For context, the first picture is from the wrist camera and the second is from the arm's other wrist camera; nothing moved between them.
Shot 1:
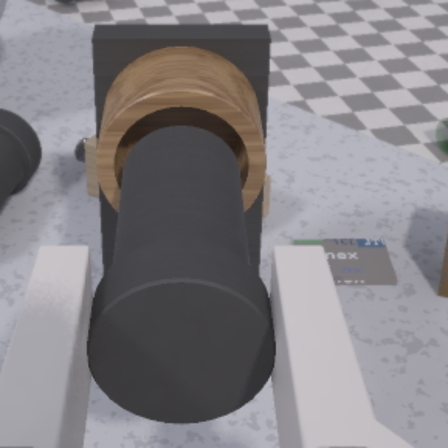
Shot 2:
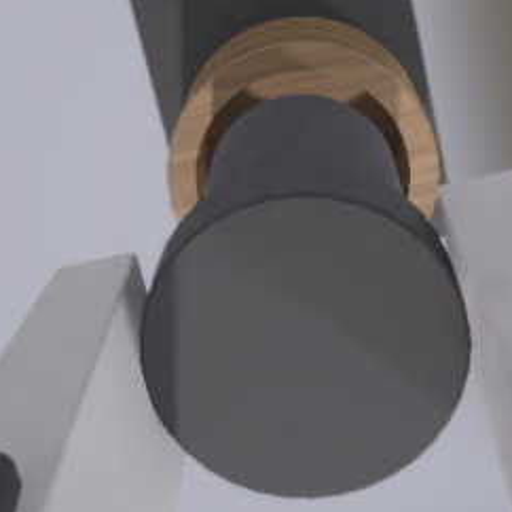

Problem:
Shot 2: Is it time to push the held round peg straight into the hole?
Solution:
Yes. It's lined up and straight, so push it straight in.
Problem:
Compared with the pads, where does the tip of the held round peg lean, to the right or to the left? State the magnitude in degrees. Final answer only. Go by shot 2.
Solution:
0°
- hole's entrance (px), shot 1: (181, 166)
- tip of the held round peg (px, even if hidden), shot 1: (181, 173)
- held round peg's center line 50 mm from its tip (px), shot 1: (181, 310)
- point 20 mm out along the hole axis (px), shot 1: (181, 213)
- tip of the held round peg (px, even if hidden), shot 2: (303, 182)
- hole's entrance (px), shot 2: (302, 177)
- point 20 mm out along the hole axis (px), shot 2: (303, 217)
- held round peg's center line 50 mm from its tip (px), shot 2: (304, 307)
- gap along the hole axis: 2.9 mm
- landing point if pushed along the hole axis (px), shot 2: (302, 177)
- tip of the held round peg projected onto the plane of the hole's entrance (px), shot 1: (181, 166)
